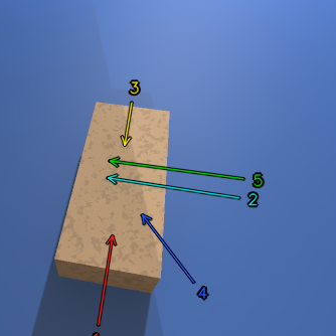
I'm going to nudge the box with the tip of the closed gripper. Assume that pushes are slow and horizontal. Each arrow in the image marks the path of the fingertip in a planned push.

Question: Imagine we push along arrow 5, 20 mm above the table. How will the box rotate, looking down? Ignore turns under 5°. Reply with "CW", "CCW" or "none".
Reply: CCW
